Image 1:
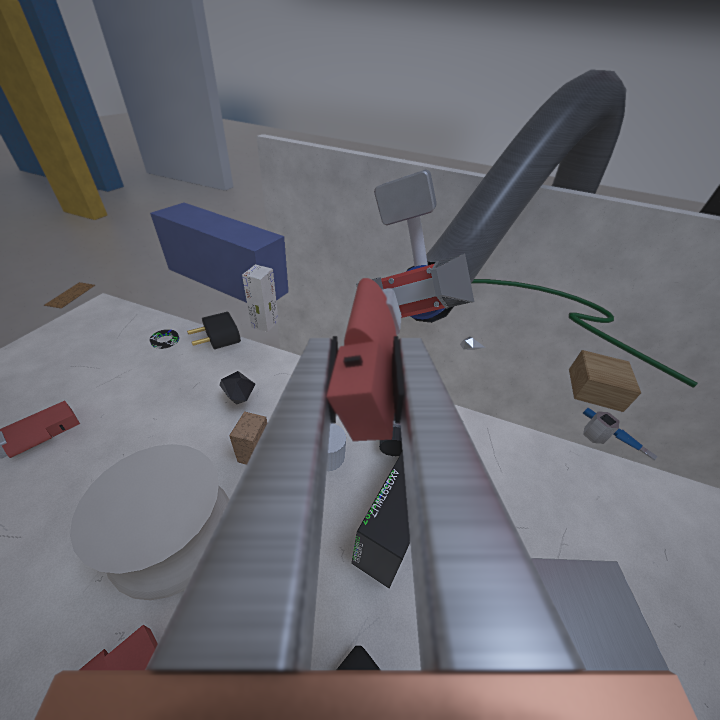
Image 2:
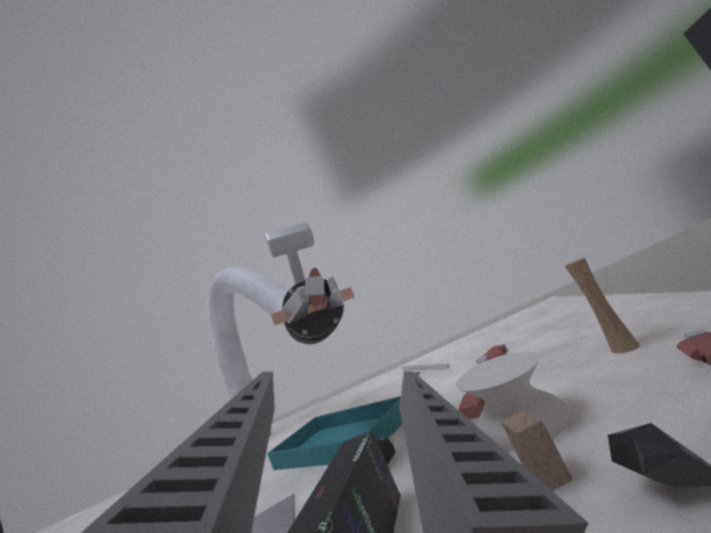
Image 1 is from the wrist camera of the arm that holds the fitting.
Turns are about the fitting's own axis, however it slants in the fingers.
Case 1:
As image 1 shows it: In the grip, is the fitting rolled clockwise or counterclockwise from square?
Counterclockwise
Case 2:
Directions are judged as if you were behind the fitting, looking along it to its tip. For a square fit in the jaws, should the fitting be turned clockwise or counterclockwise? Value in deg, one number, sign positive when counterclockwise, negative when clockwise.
-17
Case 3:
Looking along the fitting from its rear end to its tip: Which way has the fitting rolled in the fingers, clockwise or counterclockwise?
Counterclockwise
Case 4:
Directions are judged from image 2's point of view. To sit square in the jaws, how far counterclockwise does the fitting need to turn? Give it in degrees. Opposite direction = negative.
+17
